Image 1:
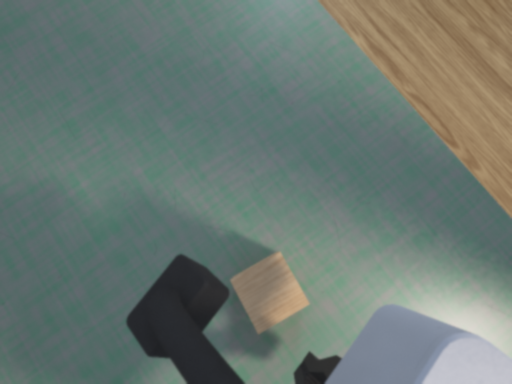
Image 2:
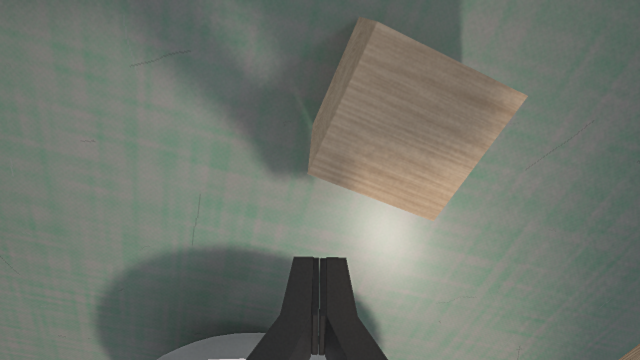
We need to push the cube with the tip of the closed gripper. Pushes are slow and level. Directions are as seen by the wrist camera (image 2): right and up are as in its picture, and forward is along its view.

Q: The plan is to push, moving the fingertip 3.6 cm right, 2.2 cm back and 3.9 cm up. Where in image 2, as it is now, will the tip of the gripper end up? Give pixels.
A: [432, 178]

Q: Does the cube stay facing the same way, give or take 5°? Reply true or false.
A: false
